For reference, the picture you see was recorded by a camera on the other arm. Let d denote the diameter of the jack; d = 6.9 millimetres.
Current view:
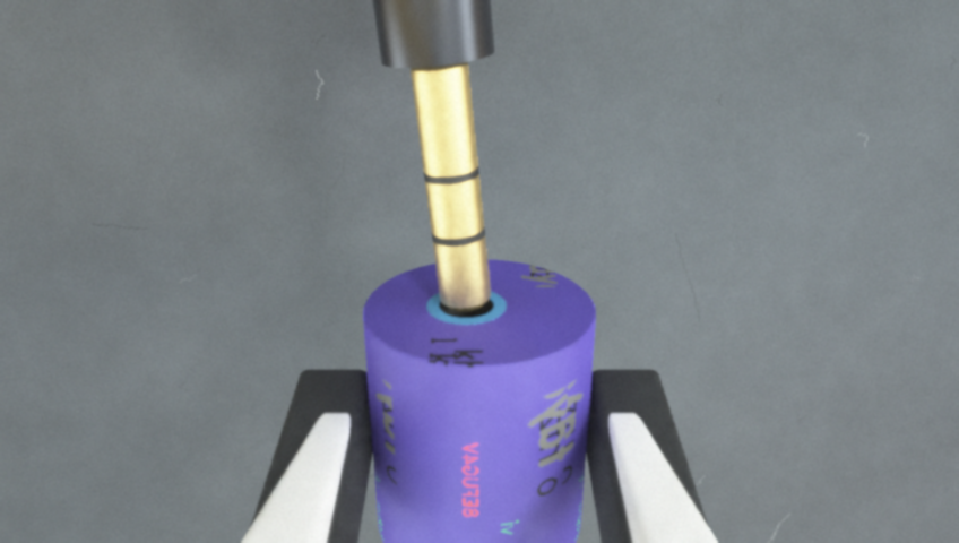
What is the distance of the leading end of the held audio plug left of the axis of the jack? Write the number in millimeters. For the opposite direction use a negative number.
0
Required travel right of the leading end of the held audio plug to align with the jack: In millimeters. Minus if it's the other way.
0
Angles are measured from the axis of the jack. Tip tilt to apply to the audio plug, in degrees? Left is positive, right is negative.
+5°
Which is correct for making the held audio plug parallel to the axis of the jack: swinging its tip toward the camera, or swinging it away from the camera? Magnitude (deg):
0°
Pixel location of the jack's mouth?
(466, 305)
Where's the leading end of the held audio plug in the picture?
(466, 302)
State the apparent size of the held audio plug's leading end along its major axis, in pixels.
35 px
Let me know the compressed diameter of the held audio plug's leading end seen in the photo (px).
16 px
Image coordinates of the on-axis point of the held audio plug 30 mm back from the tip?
(438, 57)
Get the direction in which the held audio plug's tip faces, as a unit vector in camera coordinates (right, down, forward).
[0.09, 0.91, 0.41]
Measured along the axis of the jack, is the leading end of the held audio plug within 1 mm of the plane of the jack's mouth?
Yes
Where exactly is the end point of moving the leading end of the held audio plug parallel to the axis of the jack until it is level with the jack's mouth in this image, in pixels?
(466, 305)
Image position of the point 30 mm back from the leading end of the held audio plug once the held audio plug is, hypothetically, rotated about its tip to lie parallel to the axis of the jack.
(464, 55)
